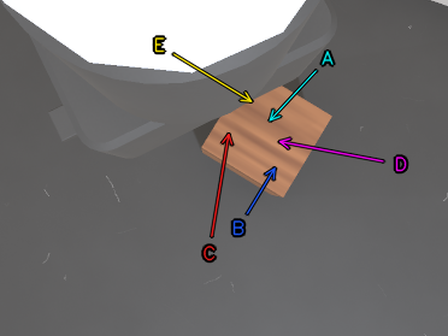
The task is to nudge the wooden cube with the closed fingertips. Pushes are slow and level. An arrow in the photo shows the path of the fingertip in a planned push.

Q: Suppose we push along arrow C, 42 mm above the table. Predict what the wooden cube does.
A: It slides, and turns clockwise by about 30° (seen from above).
